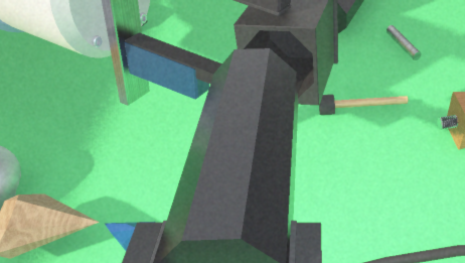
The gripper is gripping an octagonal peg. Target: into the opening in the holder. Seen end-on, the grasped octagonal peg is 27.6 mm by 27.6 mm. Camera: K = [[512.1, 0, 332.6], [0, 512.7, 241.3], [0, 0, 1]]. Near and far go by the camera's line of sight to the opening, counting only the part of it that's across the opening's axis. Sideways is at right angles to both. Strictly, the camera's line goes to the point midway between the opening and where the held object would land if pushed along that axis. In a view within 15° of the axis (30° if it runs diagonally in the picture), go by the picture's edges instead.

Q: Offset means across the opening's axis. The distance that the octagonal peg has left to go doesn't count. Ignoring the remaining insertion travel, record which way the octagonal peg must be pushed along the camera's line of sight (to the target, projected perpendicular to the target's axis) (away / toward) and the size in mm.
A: Away, 5 mm
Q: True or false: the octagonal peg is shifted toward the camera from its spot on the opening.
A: True
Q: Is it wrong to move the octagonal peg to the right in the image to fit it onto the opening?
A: No
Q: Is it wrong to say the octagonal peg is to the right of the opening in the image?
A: Yes
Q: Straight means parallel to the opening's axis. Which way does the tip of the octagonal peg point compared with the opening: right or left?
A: Left
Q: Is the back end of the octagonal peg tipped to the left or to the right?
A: right
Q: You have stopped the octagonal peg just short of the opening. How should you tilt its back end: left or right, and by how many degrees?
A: Left, 9°
